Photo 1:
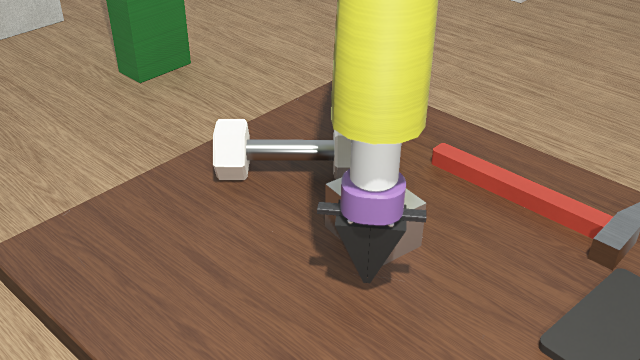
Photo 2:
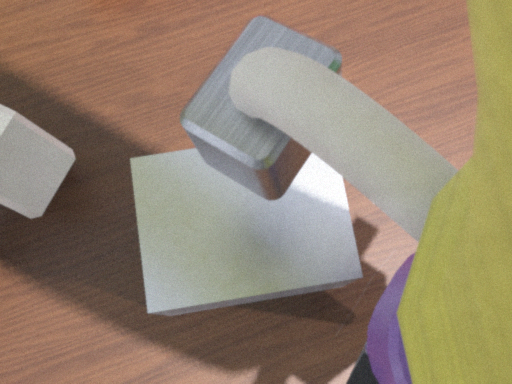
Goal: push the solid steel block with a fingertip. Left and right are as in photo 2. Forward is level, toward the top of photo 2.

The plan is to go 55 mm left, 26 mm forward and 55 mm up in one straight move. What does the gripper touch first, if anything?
The solid steel block
